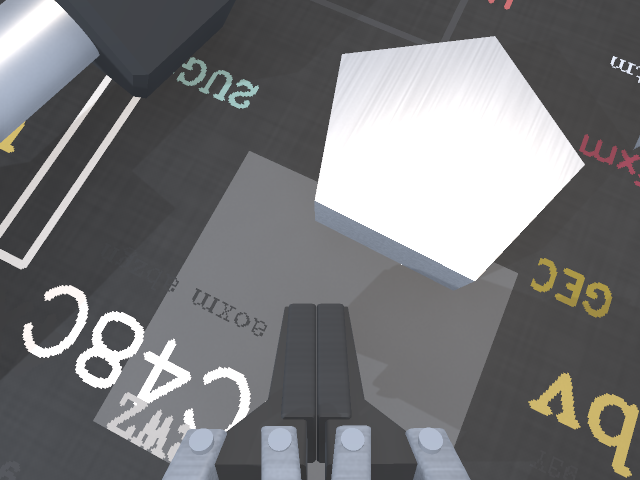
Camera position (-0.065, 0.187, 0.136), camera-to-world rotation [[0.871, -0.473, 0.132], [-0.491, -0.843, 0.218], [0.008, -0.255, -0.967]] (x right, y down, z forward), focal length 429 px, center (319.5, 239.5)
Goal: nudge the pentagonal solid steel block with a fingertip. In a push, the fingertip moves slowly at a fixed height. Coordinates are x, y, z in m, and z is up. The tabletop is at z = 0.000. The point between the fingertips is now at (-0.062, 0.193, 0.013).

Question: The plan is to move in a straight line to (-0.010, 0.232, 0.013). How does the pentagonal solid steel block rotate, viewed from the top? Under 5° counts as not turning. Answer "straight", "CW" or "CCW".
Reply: CW

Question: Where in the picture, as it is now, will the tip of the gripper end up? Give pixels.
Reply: (397, 136)

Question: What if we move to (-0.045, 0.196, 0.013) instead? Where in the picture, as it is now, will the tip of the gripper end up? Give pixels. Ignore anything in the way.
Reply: (360, 287)

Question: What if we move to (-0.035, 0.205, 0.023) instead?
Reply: (379, 237)

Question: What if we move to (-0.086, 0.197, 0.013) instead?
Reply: (232, 358)

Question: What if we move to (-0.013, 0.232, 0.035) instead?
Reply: (404, 103)

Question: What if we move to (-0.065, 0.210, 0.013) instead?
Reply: (276, 279)
